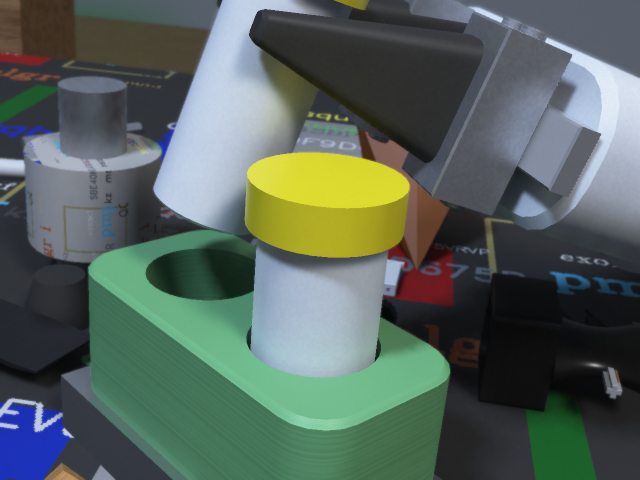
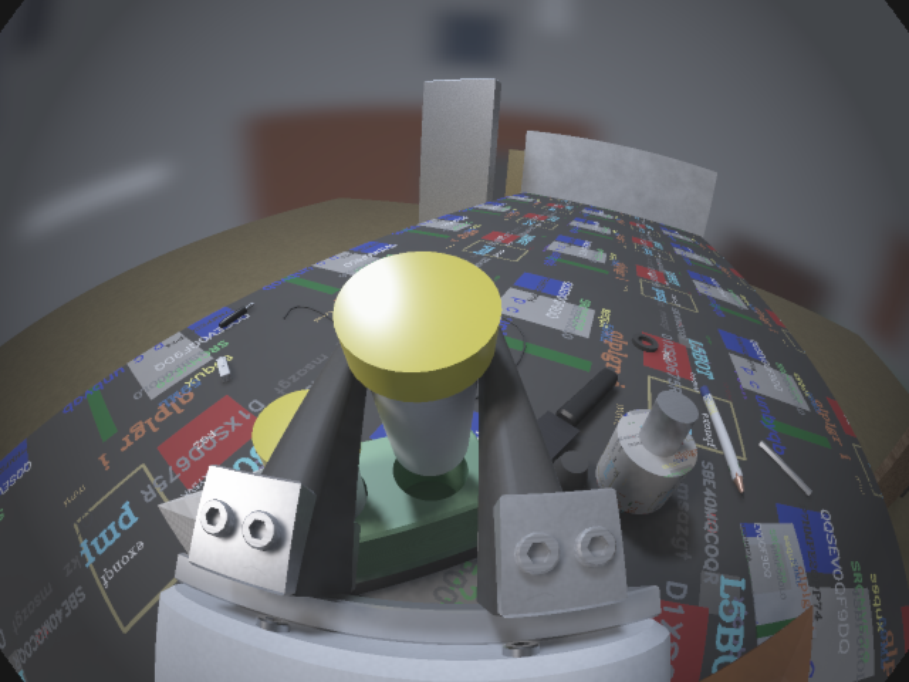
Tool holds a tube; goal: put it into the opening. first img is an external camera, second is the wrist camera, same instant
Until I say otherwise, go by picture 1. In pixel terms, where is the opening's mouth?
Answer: (206, 272)

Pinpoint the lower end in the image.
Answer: (206, 210)

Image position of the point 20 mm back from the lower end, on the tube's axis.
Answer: (237, 132)

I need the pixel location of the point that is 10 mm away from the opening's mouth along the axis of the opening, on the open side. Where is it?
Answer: (207, 235)

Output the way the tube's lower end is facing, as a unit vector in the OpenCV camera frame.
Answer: [-0.38, 0.87, 0.30]

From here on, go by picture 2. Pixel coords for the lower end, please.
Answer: (430, 440)

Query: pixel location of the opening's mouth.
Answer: (430, 469)

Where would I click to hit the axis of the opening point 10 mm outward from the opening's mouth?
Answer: (430, 452)

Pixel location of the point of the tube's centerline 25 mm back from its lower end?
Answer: (426, 406)

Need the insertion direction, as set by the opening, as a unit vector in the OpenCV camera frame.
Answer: [-0.05, 0.84, 0.53]

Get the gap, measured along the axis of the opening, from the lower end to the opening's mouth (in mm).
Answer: 16.4

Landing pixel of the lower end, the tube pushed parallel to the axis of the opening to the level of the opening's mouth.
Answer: (430, 468)

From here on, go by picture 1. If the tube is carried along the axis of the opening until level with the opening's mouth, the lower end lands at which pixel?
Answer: (204, 273)

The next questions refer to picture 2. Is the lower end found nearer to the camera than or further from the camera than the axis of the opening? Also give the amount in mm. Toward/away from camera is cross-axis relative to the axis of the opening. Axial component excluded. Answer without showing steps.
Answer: 0.4 mm further

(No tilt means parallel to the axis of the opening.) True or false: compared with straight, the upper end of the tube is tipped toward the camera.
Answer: True

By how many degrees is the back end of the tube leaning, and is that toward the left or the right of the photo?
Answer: 2.6°, toward the left.

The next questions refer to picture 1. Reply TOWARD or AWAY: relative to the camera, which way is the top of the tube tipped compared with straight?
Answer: AWAY
